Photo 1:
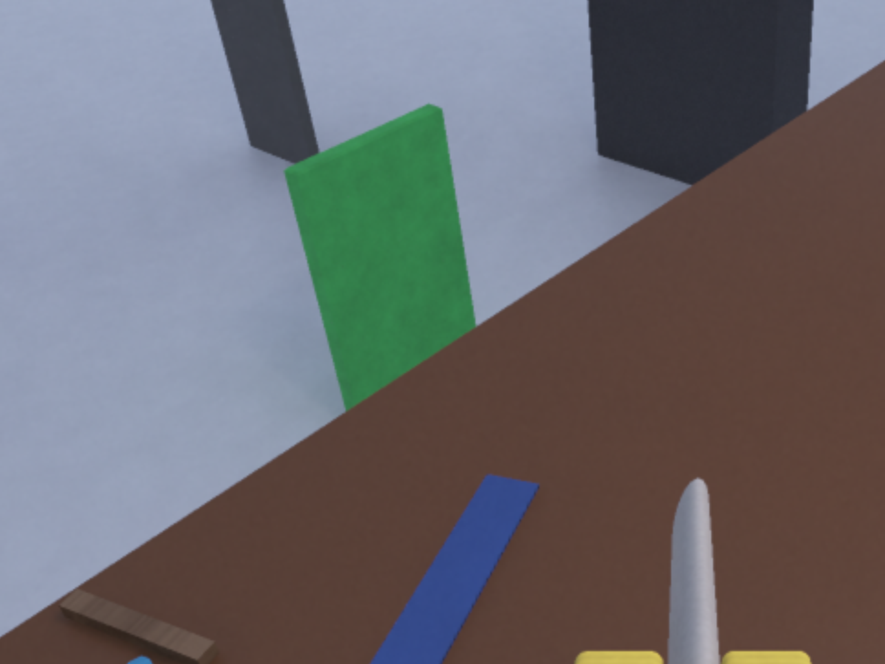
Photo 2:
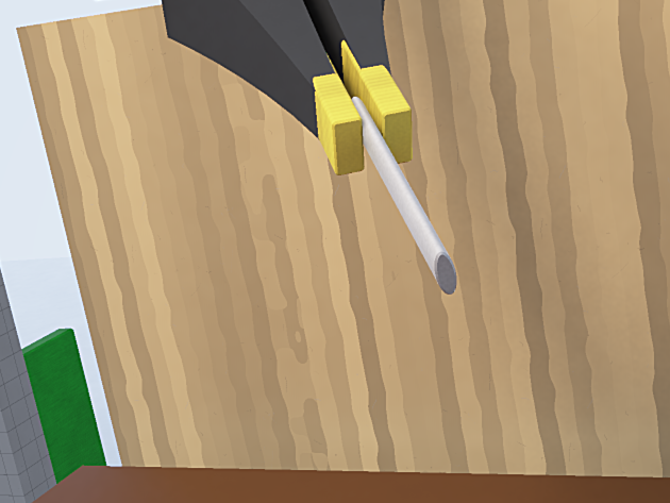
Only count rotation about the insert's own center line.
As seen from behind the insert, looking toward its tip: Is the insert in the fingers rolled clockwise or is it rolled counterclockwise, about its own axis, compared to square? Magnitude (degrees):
12° clockwise
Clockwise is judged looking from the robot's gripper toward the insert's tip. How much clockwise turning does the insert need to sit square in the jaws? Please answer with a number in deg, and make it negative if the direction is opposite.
-12
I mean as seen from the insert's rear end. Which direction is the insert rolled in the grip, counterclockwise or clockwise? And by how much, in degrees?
12° clockwise
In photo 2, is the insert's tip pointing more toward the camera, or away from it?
Toward
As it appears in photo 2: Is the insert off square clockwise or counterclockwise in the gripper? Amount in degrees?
12° counterclockwise
